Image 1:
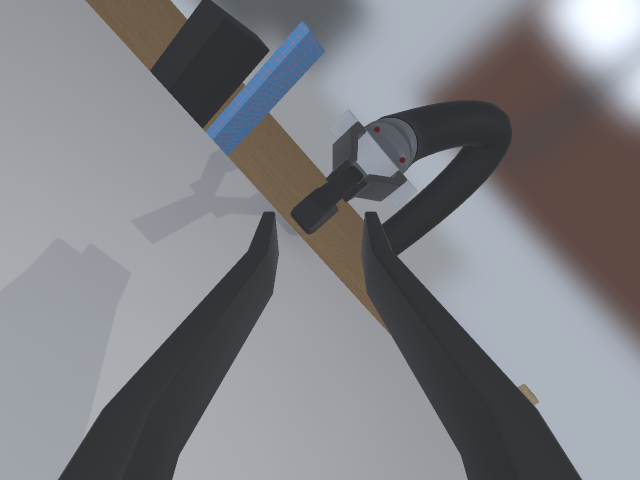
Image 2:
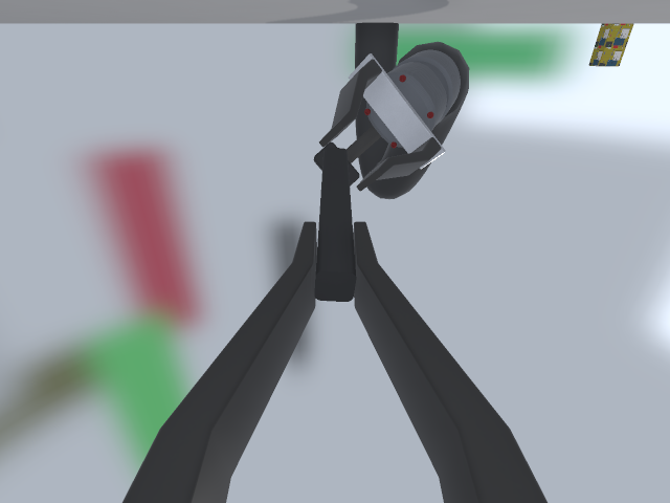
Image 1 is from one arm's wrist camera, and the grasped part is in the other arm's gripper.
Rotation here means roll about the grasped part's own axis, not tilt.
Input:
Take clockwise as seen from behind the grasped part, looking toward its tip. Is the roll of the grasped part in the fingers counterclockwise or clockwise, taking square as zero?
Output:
clockwise
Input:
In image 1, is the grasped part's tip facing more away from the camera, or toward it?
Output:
toward
